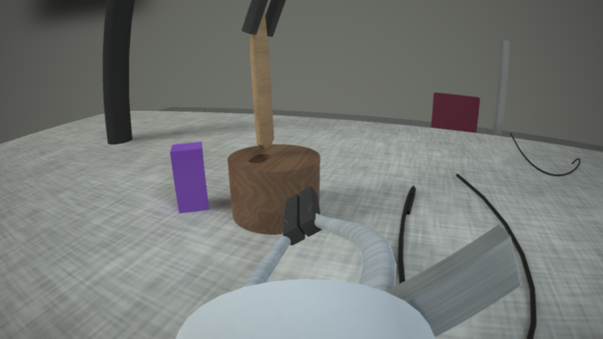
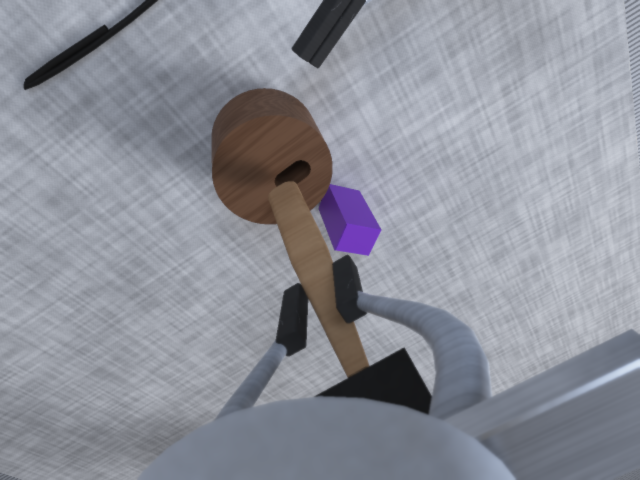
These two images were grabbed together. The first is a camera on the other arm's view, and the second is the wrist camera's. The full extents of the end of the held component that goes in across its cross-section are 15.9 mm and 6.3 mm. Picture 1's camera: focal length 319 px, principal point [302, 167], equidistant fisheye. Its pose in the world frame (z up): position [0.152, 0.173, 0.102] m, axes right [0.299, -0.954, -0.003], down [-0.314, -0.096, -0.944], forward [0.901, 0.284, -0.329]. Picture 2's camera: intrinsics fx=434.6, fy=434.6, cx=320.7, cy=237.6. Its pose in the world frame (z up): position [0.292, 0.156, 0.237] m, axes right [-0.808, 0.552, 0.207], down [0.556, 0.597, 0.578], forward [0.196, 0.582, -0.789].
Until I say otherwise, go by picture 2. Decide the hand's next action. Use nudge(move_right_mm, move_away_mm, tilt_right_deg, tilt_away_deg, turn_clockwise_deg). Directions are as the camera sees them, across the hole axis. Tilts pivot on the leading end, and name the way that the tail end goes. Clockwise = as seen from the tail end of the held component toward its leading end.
nudge(7.5, -1.9, -4, 1, -9)

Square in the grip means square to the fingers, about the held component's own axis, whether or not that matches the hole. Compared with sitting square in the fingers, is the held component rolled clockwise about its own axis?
Yes
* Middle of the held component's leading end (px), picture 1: [266, 146]
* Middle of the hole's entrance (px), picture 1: [260, 158]
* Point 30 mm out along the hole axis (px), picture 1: [258, 112]
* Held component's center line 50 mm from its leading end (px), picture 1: [260, 70]
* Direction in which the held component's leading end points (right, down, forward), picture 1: [0.03, 0.92, 0.38]
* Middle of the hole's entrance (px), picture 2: [292, 175]
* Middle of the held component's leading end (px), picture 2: [281, 188]
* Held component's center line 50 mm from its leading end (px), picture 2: [304, 243]
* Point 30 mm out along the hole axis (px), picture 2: [302, 206]
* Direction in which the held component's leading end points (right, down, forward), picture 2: [-0.27, -0.55, 0.79]
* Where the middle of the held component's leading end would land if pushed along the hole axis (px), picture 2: [279, 182]
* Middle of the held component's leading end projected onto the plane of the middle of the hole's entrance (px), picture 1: [266, 155]

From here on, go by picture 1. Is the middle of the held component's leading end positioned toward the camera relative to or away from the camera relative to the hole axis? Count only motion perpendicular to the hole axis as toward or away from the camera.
Away

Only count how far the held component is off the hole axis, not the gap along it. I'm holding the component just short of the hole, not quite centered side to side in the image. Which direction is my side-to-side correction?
Leftward.

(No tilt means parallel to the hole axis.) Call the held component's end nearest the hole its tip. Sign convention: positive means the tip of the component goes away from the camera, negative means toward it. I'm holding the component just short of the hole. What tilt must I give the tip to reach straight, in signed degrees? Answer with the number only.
-3

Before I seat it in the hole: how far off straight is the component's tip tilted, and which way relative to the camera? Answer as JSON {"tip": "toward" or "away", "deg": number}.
{"tip": "away", "deg": 3}
